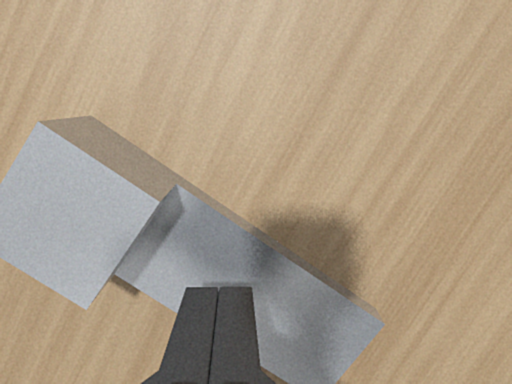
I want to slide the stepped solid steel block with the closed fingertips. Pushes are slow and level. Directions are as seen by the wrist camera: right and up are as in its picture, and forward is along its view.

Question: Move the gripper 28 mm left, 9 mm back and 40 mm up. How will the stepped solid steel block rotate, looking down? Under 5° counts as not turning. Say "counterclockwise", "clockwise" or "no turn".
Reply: counterclockwise
